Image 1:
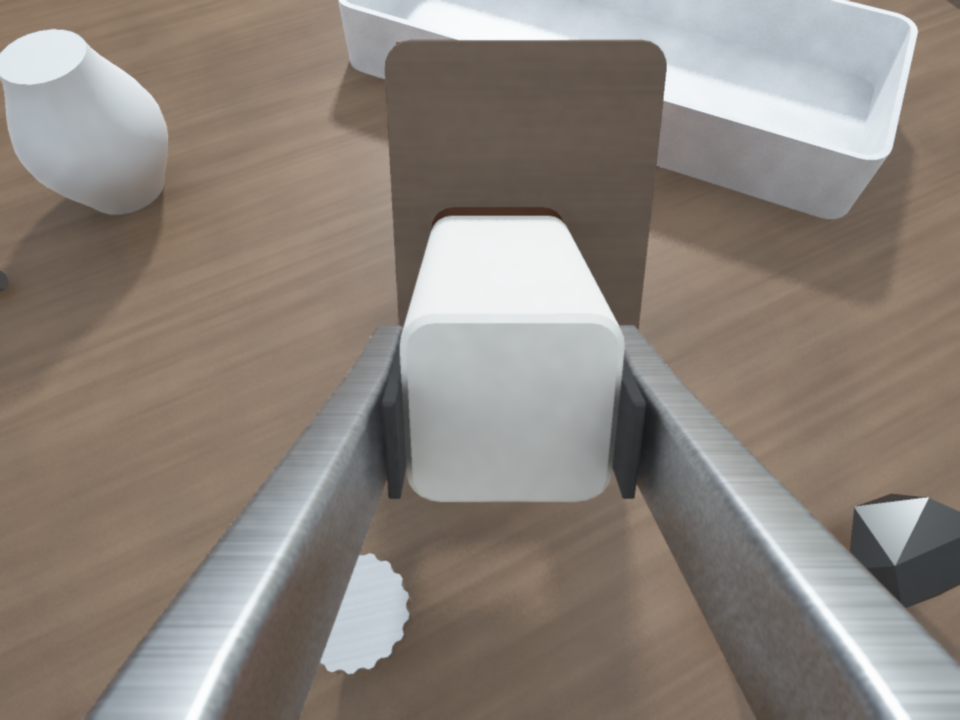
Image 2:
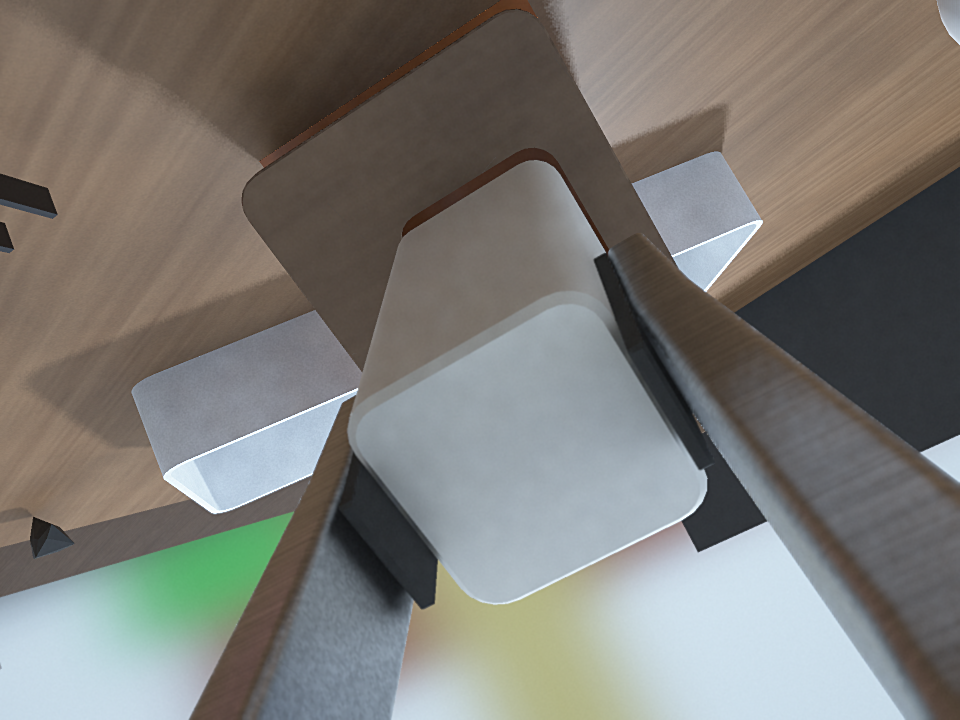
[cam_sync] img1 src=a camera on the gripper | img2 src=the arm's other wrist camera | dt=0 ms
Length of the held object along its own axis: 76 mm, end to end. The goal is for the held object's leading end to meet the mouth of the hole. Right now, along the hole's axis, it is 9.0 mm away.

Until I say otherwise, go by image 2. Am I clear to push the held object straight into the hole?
Yes. It's lined up and straight, so guide it straight in.

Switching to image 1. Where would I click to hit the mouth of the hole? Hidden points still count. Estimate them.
(497, 272)

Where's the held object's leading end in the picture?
(499, 282)

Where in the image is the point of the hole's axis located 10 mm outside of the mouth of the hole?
(498, 283)

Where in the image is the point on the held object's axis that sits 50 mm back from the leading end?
(505, 355)

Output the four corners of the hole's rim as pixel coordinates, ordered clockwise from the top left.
(430, 207), (565, 207), (559, 332), (434, 332)

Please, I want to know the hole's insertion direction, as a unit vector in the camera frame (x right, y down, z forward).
[0.00, -0.42, 0.91]

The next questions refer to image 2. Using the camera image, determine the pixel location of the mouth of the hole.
(511, 258)

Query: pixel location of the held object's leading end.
(511, 272)

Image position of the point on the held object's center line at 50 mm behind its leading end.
(521, 378)

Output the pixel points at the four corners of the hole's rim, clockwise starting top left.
(389, 231), (542, 135), (629, 284), (482, 367)

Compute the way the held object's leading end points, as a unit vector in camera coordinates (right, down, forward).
[0.00, -0.42, 0.91]

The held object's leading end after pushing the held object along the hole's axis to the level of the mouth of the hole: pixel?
(510, 258)

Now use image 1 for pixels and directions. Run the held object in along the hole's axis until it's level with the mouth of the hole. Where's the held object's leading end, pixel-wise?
(498, 272)
